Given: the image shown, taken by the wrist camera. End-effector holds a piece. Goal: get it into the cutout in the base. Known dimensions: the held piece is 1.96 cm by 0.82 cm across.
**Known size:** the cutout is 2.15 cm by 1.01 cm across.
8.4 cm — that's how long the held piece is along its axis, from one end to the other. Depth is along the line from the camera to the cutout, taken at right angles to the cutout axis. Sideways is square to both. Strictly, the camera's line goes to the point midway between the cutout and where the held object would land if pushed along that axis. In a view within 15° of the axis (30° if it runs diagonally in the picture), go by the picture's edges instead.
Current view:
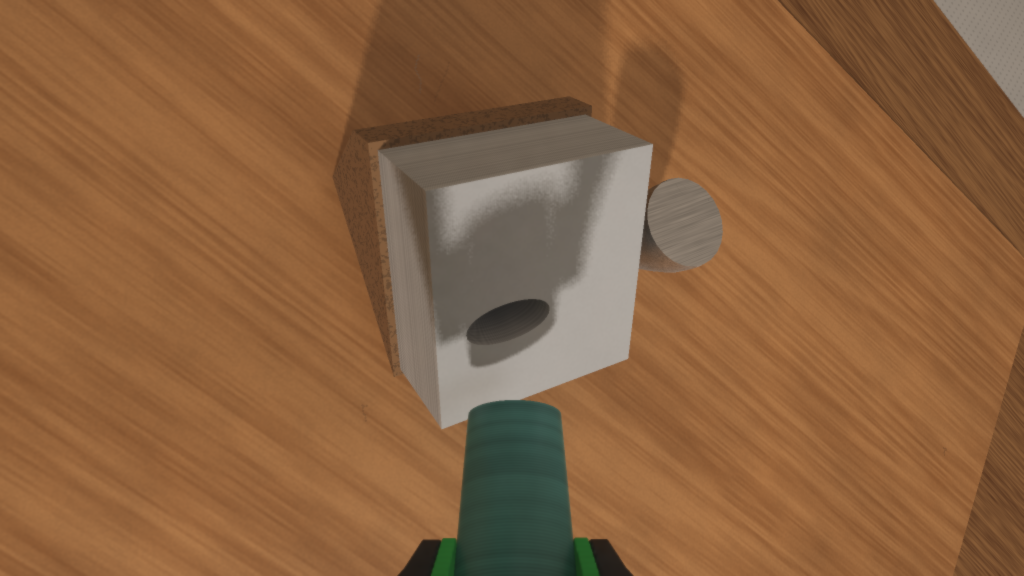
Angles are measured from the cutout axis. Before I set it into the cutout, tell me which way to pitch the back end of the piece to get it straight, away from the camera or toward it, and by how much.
Away from the camera by 19°

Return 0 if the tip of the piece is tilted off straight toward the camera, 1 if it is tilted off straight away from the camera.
1

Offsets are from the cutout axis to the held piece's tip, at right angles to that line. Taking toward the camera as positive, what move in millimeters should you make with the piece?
6 mm

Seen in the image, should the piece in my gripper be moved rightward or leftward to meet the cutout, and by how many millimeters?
Rightward, 13 mm

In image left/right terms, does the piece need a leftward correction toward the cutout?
No

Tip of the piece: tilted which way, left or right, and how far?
24° to the right

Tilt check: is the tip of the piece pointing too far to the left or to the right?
right

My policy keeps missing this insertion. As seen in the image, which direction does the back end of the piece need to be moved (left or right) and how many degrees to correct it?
Right, 24 degrees
